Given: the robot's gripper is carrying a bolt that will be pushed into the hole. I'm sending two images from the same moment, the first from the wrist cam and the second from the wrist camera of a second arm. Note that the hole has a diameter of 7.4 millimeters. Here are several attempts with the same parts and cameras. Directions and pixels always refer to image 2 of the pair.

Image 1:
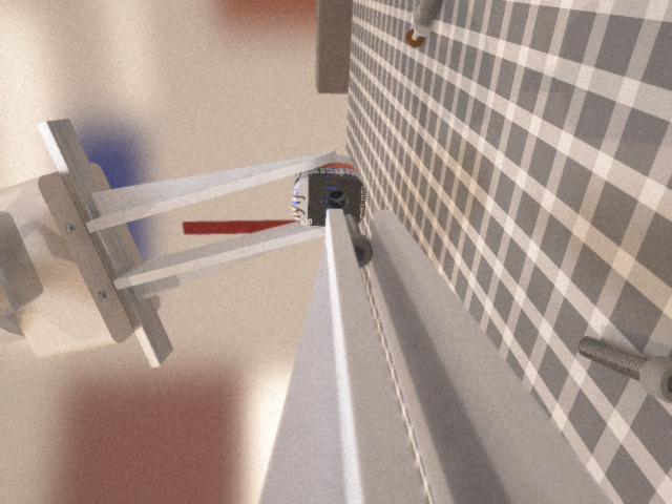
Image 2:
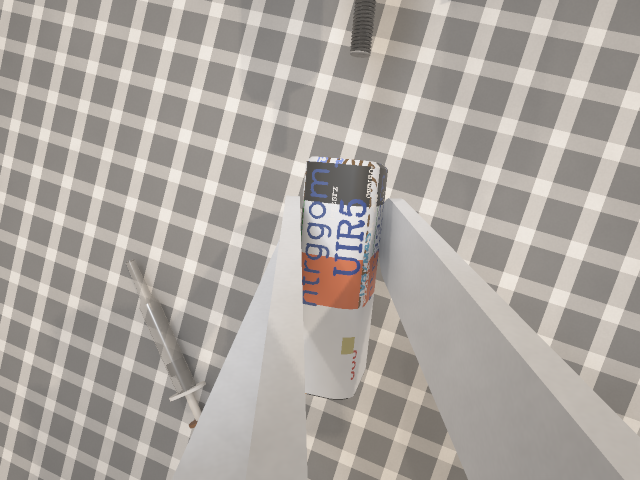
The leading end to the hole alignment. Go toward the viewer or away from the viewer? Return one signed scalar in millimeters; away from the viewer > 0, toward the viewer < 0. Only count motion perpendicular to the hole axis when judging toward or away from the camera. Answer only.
-2

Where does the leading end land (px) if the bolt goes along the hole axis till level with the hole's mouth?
(349, 161)

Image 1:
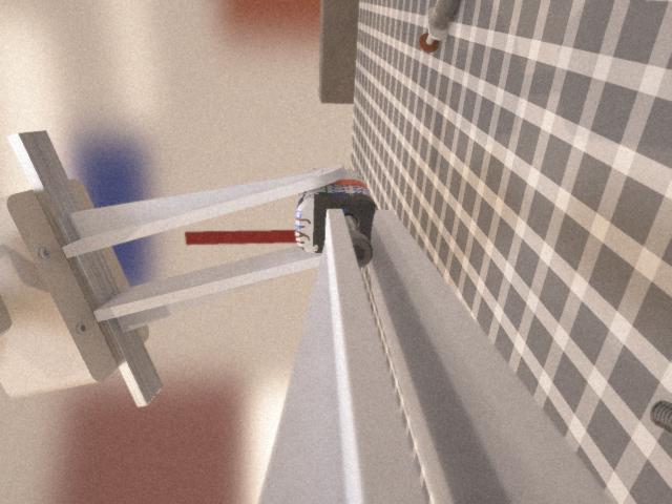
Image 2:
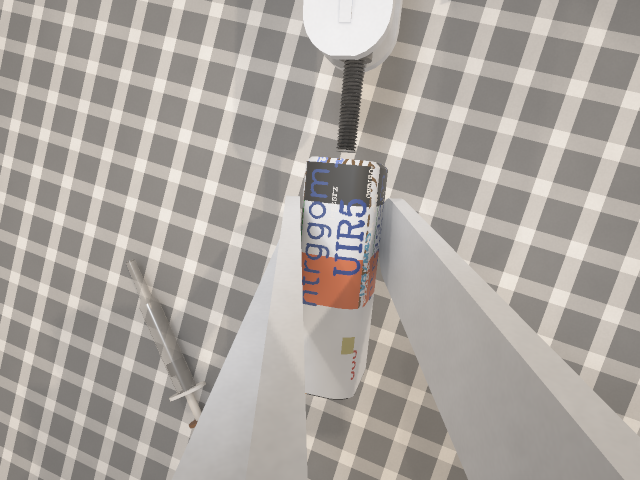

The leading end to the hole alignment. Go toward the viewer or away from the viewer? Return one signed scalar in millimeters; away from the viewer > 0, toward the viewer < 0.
0

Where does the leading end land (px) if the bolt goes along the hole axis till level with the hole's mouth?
(344, 160)
